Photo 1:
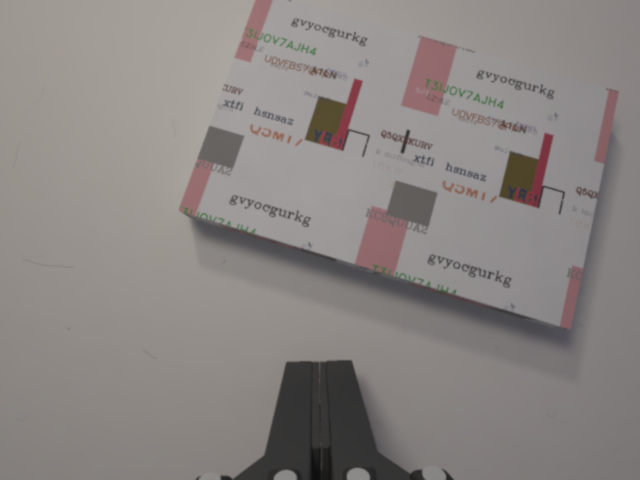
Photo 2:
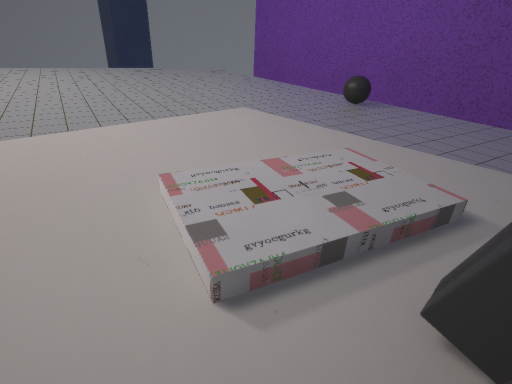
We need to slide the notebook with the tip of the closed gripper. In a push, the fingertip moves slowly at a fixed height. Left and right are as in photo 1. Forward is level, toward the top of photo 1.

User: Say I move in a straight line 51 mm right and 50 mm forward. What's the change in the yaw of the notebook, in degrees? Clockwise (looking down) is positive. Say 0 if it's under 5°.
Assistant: -21
